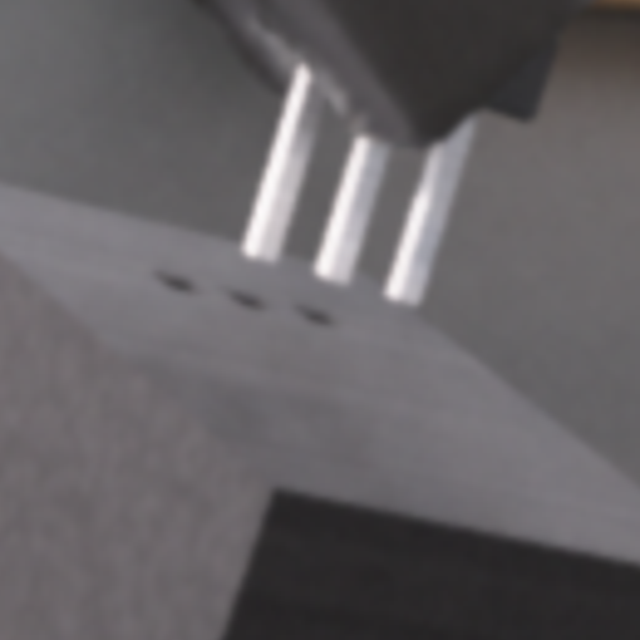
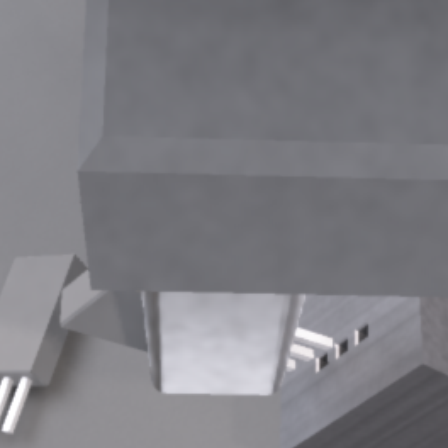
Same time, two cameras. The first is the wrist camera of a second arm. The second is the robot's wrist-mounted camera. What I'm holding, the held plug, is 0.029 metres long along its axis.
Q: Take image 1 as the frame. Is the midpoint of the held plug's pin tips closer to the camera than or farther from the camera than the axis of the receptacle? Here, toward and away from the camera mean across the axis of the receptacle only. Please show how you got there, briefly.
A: Image 1: tip at [331, 278], receptacle at [251, 300]
Image 2: tip at [310, 355], receptacle at [341, 347]
Let g be the gap along the axis, d the offset away from image 1's camera, and s the offset to the right in image 1
s ≈ 2.9 mm
In image 1 it looks 2.0 mm out along the axis: 0.98 g + 0.21 d = 2.0
In image 2 it looks 2.3 mm across the axis (down is positive): 0.99 d + 0.16 s = 2.3
Solving: g = 1.6 mm, d = 1.9 mm
=> farther

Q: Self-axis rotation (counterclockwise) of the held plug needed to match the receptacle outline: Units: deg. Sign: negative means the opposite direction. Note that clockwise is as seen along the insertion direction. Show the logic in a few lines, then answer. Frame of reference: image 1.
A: Across its tip, its midline runs from [249, 253] to [412, 303]
Matched to the receptacle, that would run from [254, 256] to [407, 300]
So it's rolled about 7° clockwise
=> 7

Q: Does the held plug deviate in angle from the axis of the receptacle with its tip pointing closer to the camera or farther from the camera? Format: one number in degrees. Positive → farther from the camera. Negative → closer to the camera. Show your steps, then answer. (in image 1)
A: Tip at [331, 278]
10 mm back along its center line: [404, 44]
If it were straight, that would be at [410, 49]
The difference has a component of 4.3 px farther from the camera
At about 3.85 px/mm, that's 4.3 / 3.85 = 1.1 mm
Its rear end leans asin(1.1 / 10) = 6° that way, so its tip points closer to the camera
=> -6

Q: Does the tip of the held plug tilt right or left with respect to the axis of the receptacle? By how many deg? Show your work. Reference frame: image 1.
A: Tip at [331, 278]
10 mm back along its center line: [404, 44]
If it were straight, that would be at [410, 49]
The difference has a component of 7.6 px left
At about 24.31 px/mm, that's 7.6 / 24.31 = 0.3 mm
Its rear end leans asin(0.3 / 10) = 2° that way, so its tip points right
=> right, 2 deg
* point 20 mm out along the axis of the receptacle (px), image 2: [196, 280]
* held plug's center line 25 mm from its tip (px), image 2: [121, 297]
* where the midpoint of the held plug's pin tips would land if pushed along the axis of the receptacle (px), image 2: [322, 360]
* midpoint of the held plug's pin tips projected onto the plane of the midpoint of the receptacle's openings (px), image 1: [318, 316]
